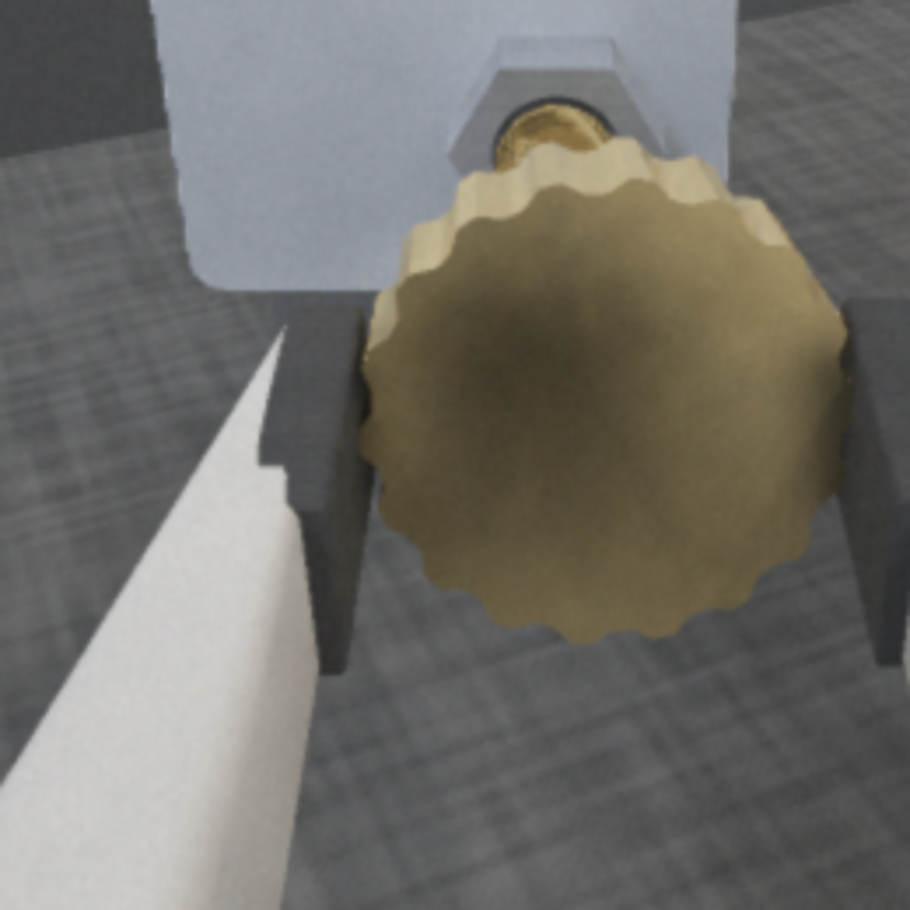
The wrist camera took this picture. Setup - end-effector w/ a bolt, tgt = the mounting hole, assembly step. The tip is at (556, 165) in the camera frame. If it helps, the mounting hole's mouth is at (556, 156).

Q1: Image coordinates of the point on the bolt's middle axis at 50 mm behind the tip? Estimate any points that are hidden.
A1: (575, 255)

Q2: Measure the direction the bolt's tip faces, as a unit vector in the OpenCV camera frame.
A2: [-0.06, -0.33, 0.94]

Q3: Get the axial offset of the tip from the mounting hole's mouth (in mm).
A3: 3.2 mm

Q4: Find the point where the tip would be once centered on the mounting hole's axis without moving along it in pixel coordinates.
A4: (556, 165)

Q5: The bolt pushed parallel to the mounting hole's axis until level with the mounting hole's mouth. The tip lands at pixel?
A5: (556, 155)

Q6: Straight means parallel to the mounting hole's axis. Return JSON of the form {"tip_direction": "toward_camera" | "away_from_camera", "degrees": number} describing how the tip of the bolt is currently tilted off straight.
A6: {"tip_direction": "away_from_camera", "degrees": 14}

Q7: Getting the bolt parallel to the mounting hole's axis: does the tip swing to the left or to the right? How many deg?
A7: Right, 3°

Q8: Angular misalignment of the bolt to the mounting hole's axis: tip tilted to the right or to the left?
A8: Left
